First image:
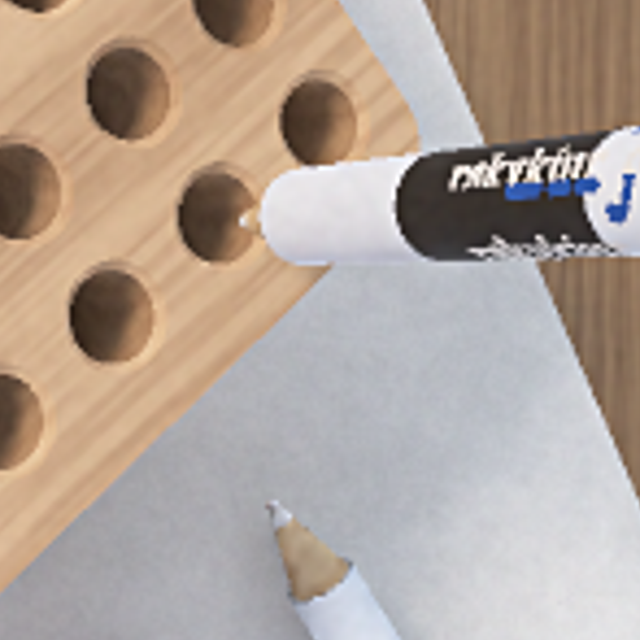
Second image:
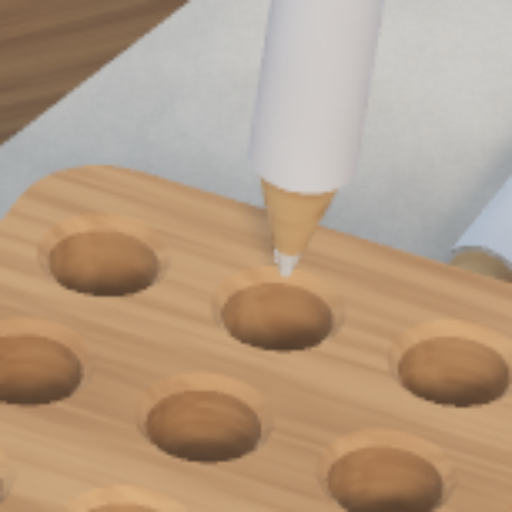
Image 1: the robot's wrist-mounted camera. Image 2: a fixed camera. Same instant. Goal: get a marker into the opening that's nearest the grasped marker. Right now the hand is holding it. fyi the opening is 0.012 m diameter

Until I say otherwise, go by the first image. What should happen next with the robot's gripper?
Swing the marker's tail end 3° further from the camera, pivoting on its leading end. Shift the marker 1 mm toward the top of the picture. Then slide it straight in.
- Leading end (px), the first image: [243, 221]
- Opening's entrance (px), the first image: [223, 217]
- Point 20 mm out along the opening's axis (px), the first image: [306, 206]
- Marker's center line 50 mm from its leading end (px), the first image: [464, 204]
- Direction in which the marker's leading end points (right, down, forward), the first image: [-0.36, 0.00, 0.93]
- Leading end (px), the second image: [284, 273]
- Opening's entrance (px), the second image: [278, 308]
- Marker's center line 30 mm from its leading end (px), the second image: [319, 49]
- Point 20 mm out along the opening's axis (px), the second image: [291, 157]
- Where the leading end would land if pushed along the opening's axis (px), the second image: [282, 303]
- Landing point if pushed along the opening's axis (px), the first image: [227, 223]
